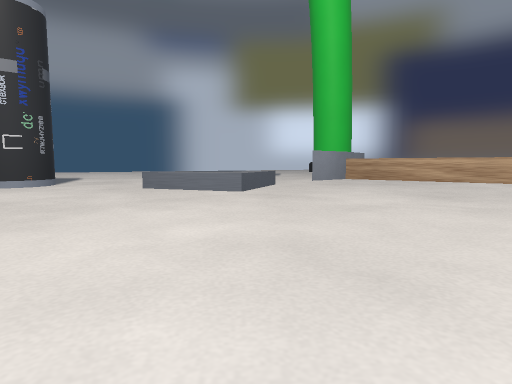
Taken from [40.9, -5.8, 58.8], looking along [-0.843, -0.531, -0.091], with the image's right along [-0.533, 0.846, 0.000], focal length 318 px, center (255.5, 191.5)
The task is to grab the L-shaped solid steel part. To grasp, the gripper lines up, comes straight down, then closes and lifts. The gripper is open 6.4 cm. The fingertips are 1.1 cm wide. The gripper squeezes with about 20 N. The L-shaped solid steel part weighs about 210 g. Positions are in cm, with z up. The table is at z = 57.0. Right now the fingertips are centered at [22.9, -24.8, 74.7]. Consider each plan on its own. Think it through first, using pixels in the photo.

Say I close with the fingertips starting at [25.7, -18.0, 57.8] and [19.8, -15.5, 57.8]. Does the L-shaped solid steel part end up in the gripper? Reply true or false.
Open fingertips: [219, 179] and [296, 176]
Their height above the table: 0.8 cm
Way in: clear.
The fingers overlap it by 0.4 cm from their tips.
They only catch its edge, so the first finger pushes it aside.
Answer: false

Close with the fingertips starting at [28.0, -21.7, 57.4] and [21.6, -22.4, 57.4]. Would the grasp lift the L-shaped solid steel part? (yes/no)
Open fingertips: [147, 185] and [207, 179]
Their height above the table: 0.4 cm
Way in: clear.
The fingers overlap it by 0.7 cm from their tips.
Width at the pads: 1.9 cm
Once gripped, the pads press on it head-on.
Weight: about 210 g
Center of mass: [220, 179], 2.8 cm horizontally from the middle of where it's gripped
The pads can hold that.
Answer: yes
